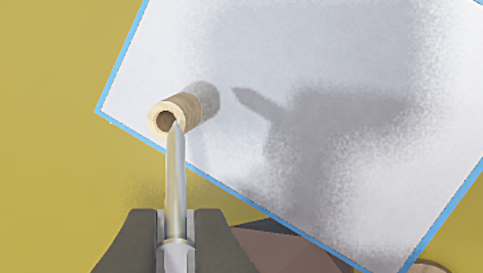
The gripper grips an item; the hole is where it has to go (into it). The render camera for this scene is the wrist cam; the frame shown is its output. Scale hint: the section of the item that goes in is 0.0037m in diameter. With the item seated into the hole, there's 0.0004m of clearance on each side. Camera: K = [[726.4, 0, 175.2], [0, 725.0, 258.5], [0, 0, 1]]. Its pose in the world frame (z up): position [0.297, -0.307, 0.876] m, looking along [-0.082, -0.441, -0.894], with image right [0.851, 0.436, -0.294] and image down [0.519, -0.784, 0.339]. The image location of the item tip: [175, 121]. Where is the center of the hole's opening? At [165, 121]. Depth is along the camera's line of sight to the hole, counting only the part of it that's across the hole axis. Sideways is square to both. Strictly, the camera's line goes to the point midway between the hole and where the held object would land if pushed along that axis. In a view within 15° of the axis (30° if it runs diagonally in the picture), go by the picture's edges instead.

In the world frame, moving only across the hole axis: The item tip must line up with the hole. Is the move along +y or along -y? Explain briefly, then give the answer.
Move toward the bottom of the picture ≈ -0.9 mm, along [0.85, -0.53, 0.00]
Move to the far side ≈ 4.6 mm, along [-0.53, -0.85, 0.00]
y: -0.9 × -0.53 + 4.6 × -0.85 = -3.4 mm
Final answer: -y

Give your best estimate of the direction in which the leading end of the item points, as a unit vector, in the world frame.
[-0.44, 0.28, -0.86]

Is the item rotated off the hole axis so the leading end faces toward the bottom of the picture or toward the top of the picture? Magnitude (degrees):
31 degrees up

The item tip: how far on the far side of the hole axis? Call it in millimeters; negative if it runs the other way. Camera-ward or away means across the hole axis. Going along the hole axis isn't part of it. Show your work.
Leading end at [175, 121], hole at [165, 121]
Gap along the axis ≈ 7.4 mm
Pushed straight in, it lands at [186, 115]
Its miss has a component of 21.1 px to the near side
Scale that way ≈ 4.59 px/mm
Offset = 21.1 / 4.59 = 4.6 mm
Final answer: -4.6
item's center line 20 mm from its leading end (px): [175, 189]
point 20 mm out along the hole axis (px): [132, 140]
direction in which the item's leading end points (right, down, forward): [0.00, -0.73, 0.68]
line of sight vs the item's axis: 36 degrees
